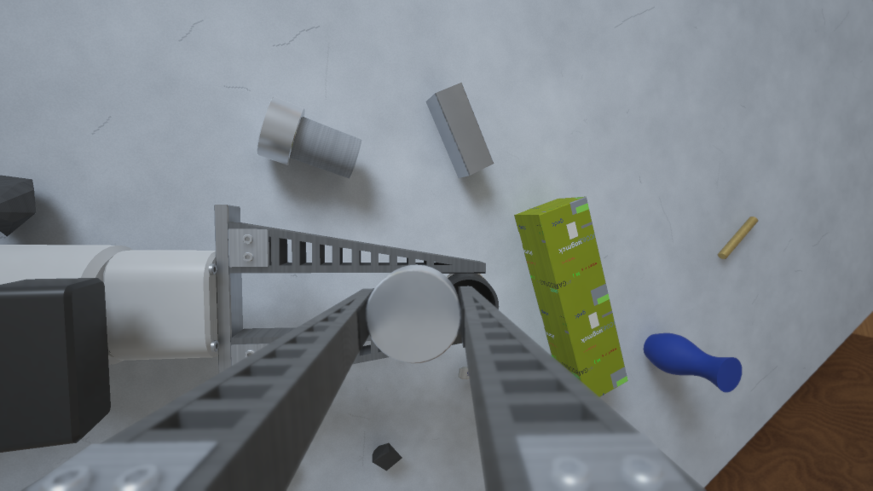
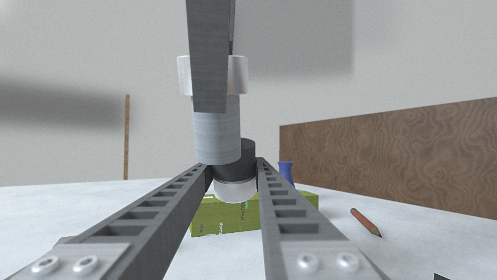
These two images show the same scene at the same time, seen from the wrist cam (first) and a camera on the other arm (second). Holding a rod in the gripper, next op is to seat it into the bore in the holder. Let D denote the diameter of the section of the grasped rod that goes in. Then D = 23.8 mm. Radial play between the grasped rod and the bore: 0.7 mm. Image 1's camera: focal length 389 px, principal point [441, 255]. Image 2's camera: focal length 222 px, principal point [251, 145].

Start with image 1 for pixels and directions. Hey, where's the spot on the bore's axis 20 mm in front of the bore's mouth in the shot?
[471, 315]

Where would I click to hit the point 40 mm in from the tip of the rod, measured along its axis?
[415, 311]

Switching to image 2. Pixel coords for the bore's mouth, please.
[233, 143]

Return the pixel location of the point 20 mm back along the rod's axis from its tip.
[216, 119]

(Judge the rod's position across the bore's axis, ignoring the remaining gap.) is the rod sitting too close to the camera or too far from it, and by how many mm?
too close to the camera, 21 mm

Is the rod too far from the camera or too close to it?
Too close to the camera, by 21 mm.

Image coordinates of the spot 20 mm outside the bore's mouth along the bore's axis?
[232, 112]

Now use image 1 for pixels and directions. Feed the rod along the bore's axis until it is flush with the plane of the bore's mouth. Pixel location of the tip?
[421, 292]

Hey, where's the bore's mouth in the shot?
[468, 306]

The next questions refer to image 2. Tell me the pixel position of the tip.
[219, 156]

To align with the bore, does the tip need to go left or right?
Right

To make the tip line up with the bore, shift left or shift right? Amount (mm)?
Right, 9 mm

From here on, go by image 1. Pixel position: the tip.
[421, 292]

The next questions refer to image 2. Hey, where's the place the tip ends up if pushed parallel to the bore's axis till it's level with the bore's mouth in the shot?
[219, 156]

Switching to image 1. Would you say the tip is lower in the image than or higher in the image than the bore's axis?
Higher

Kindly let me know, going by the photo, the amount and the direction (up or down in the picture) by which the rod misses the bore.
Up, 6 mm
